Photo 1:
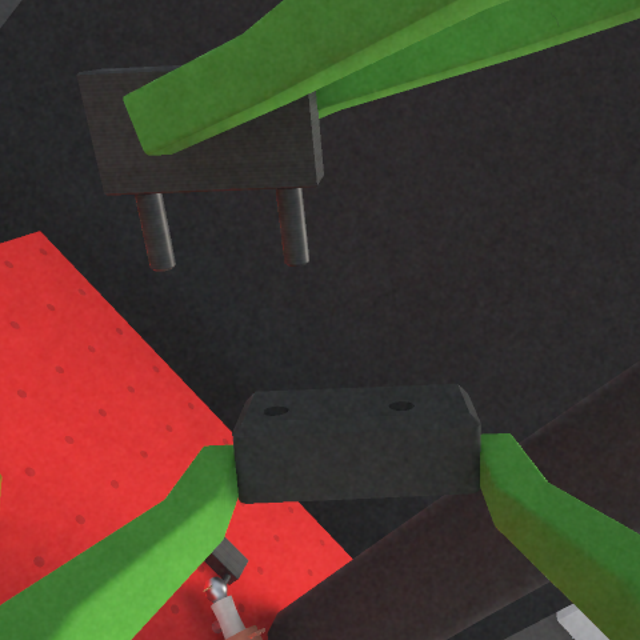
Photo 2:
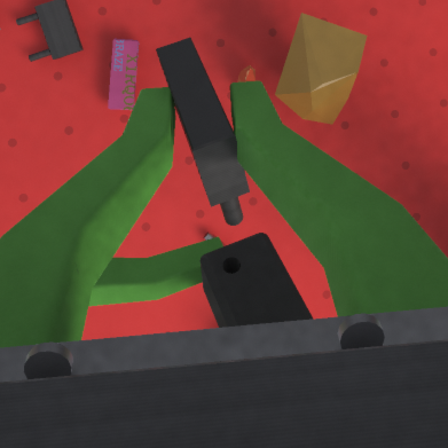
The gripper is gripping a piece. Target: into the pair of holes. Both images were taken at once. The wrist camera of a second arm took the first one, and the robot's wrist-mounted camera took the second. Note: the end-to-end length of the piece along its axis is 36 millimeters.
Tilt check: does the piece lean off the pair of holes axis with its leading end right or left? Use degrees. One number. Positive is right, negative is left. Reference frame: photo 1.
3
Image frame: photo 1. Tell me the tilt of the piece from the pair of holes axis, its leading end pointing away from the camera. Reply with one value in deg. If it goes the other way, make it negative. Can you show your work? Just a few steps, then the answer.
If it were straight, the piece would be seen about 81° from end-on
It's seen about 73° from end-on
Its rear end leans 81 - 73 = 8° toward the camera, so its leading end points away from the camera
Final answer: 8
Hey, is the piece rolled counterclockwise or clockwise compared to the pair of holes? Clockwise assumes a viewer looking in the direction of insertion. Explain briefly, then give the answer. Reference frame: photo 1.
Across its leading end, its midline runs from [151, 268] to [309, 263]
Matched to the pair of holes, that would run from [149, 271] to [309, 261]
So it's rolled about 5° clockwise
Final answer: Clockwise
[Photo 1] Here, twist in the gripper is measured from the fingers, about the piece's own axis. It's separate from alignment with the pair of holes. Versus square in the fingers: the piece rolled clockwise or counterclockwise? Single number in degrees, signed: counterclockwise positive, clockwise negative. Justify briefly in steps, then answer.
Across its leading end, its midline runs from [151, 268] to [309, 263]
Square in the fingers, that would run from [160, 263] to [304, 269]
So it's rolled about 14° counterclockwise
Final answer: 14
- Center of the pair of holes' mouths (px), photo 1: [338, 408]
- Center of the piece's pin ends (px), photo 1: [230, 266]
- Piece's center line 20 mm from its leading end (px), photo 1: [213, 161]
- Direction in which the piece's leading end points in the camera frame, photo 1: [0.04, 0.89, 0.45]
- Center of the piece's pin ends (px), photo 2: [219, 181]
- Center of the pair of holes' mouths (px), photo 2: [249, 304]
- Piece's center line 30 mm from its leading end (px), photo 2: [196, 104]
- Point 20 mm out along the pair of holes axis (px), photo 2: [248, 263]
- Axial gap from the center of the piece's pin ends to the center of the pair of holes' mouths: 30.6 mm
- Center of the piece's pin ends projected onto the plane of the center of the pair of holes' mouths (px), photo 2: [224, 247]
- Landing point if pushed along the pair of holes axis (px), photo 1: [244, 411]
